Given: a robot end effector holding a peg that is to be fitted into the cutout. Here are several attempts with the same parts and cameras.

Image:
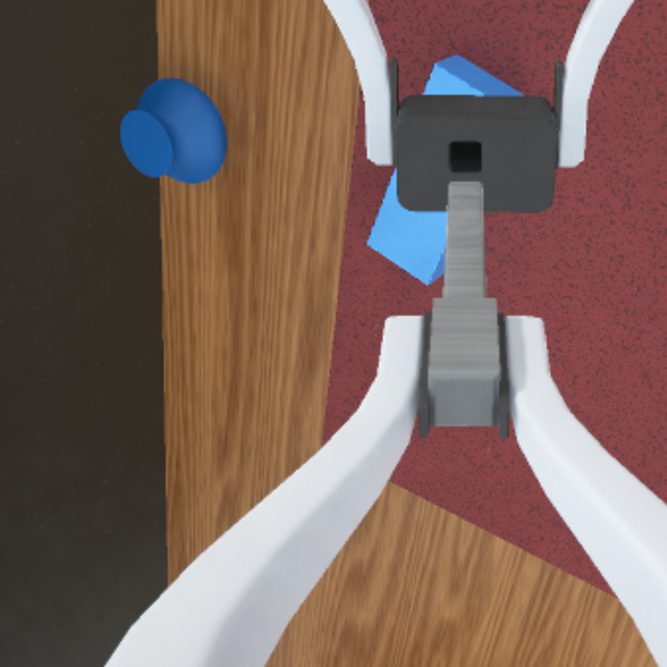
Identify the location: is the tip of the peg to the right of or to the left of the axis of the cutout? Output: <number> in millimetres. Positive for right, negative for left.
0.0
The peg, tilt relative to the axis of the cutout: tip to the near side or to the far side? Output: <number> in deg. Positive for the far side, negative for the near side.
0.0
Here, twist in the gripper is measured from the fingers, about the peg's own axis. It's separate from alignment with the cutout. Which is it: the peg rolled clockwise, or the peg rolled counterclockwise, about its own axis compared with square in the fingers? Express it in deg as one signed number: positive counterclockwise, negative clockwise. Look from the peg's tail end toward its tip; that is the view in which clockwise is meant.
0.0
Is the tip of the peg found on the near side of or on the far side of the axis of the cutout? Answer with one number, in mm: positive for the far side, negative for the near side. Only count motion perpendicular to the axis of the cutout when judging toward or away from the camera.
0.0
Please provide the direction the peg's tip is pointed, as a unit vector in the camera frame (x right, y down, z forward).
[-0.02, -0.50, 0.86]

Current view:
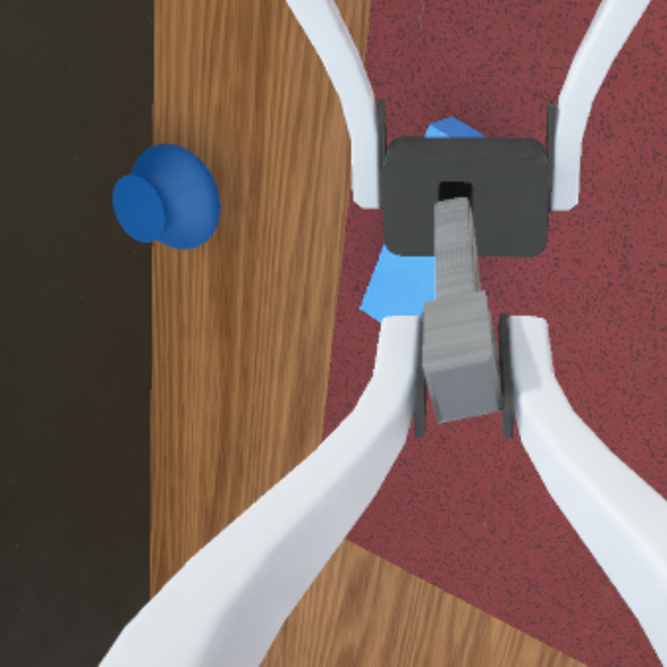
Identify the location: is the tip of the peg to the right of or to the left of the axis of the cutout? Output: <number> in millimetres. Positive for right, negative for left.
0.0
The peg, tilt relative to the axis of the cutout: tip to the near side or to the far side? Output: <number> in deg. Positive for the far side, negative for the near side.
0.0
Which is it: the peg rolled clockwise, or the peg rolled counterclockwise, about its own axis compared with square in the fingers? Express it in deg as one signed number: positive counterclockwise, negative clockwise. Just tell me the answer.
11.8
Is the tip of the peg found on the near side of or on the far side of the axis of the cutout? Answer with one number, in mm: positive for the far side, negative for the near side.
0.0
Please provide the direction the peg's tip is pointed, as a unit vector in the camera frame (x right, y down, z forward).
[-0.06, -0.43, 0.90]

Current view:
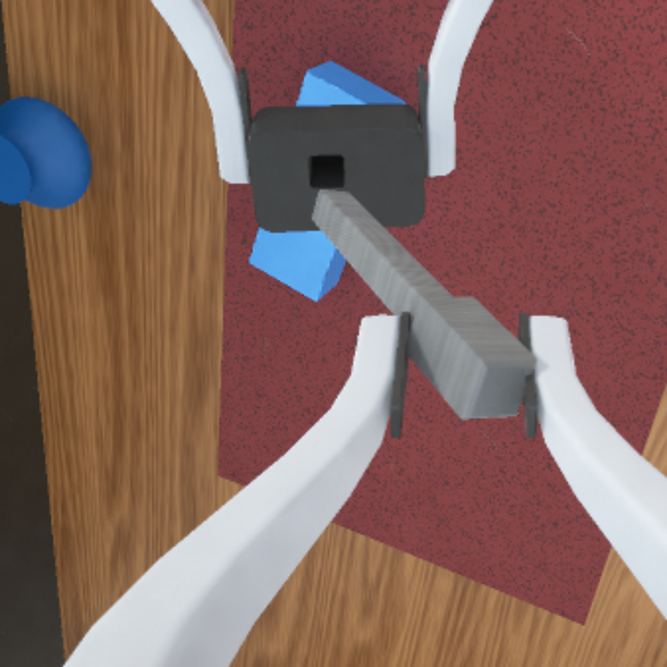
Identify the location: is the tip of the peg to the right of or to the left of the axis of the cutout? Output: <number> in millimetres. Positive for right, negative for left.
1.3
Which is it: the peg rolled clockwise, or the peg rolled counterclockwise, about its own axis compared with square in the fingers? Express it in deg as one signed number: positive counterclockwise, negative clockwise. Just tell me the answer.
-18.4
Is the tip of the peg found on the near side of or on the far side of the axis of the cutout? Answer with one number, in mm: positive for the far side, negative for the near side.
1.8
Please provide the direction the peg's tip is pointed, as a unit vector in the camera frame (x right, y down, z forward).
[-0.50, -0.45, 0.74]

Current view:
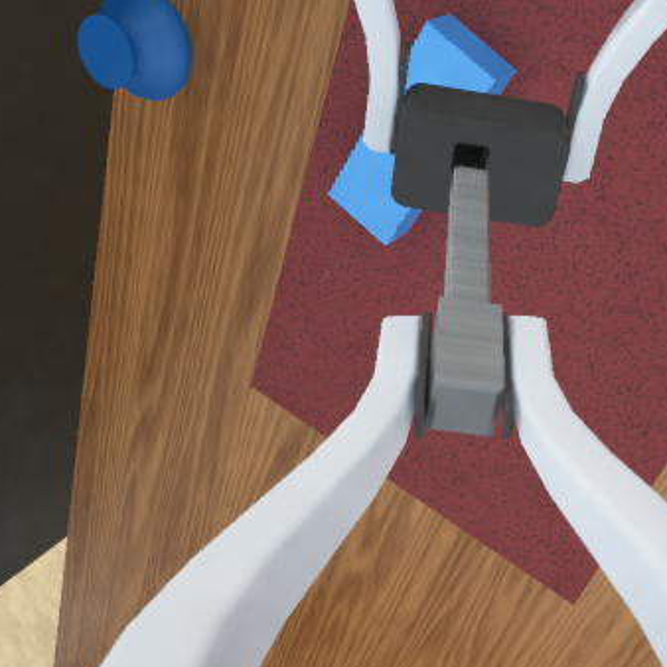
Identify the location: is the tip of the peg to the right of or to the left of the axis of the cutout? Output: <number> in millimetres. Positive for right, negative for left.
0.0
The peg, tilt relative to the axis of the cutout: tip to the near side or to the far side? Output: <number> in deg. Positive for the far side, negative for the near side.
0.0
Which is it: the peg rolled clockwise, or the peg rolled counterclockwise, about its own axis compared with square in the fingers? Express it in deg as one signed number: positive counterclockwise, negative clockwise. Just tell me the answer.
-9.0
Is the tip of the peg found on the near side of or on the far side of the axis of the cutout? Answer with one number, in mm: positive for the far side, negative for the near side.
-0.2
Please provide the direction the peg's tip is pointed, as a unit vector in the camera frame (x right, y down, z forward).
[-0.01, -0.56, 0.83]

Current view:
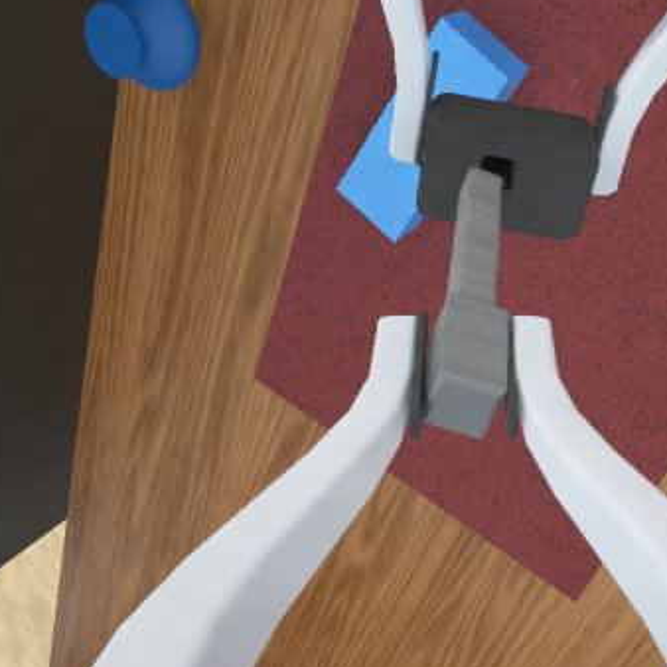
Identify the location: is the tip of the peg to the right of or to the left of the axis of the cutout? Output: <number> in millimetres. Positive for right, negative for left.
-3.9
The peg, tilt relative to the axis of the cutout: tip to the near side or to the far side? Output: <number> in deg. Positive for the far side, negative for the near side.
1.7
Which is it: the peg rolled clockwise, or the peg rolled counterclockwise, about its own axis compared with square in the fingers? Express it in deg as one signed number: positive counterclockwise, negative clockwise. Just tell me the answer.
-19.9
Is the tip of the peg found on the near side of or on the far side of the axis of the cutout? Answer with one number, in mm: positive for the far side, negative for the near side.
-0.8
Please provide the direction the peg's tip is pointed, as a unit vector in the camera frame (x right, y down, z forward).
[0.03, -0.55, 0.83]

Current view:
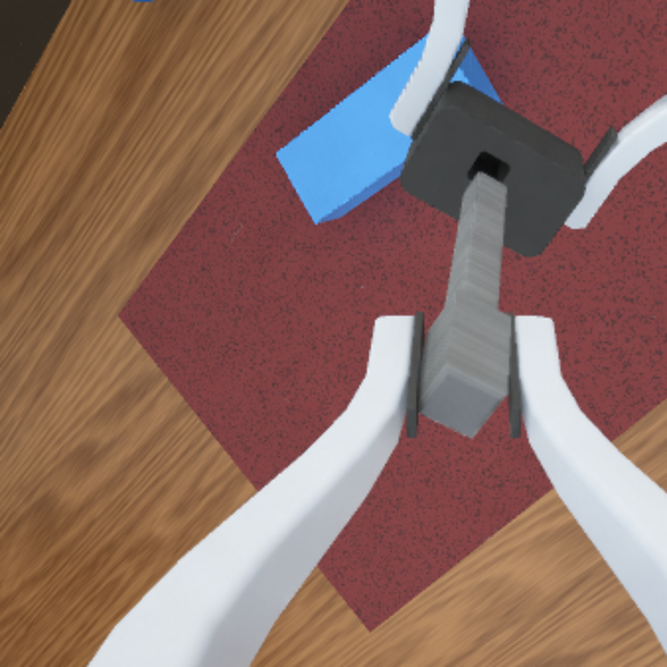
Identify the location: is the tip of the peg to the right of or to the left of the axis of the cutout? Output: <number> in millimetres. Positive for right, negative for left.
-0.2
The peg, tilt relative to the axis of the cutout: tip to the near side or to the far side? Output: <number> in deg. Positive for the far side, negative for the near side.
-0.2
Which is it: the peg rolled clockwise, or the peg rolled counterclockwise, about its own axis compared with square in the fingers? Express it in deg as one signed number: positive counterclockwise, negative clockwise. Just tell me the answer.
-29.6
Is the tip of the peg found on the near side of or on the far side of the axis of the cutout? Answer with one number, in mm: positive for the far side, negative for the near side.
-0.1
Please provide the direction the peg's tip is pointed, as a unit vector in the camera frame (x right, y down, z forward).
[0.05, -0.52, 0.85]

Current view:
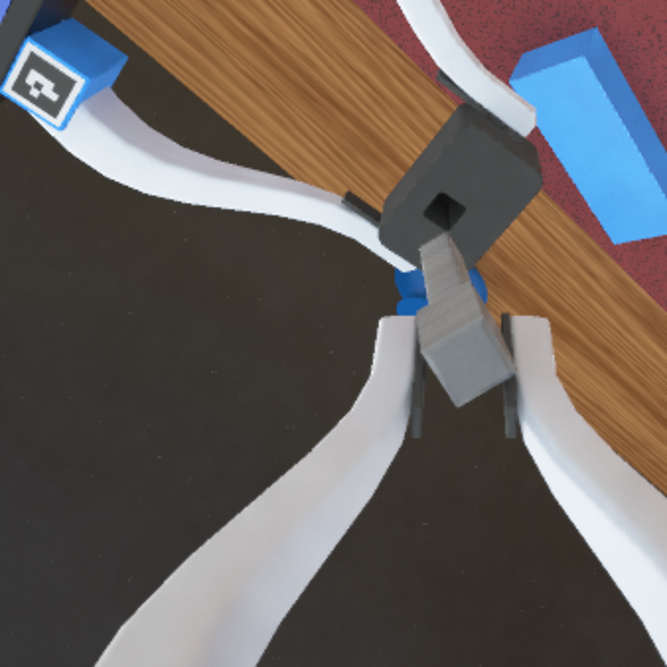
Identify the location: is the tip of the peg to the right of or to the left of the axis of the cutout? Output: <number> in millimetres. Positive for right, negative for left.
-0.3
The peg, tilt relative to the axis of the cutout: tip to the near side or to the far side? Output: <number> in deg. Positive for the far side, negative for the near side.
15.9
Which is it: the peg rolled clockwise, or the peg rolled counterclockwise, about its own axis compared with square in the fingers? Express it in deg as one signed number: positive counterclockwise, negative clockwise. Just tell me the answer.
30.8
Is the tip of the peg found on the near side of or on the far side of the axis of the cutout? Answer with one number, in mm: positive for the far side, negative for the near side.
2.0
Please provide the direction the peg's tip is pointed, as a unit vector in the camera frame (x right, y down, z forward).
[-0.11, -0.25, 0.96]

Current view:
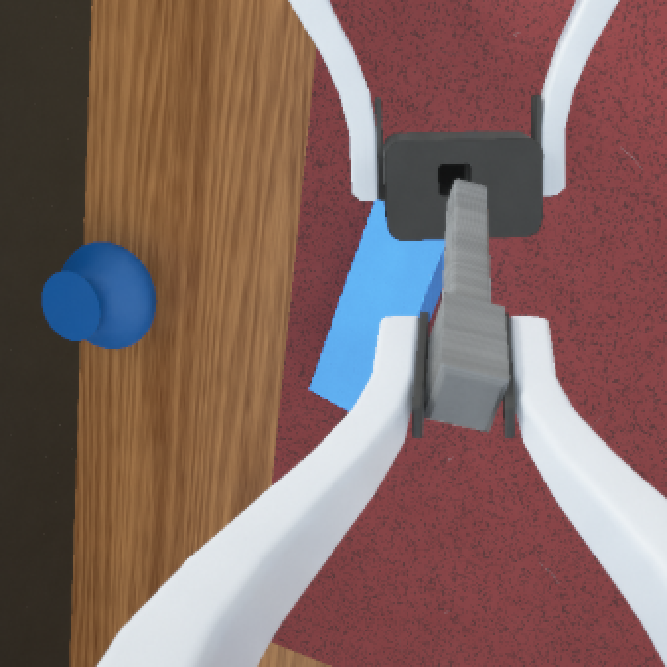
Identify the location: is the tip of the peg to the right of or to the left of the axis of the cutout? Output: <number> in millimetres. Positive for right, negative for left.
0.0
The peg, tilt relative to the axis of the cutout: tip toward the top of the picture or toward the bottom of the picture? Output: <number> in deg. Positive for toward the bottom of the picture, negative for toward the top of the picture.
-14.6
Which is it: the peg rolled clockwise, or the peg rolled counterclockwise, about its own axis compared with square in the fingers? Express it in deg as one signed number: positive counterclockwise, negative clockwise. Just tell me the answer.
-15.7
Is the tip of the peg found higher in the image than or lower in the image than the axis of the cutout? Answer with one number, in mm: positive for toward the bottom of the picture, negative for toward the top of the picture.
0.0
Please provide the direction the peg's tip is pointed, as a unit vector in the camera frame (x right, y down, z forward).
[-0.02, -0.50, 0.86]
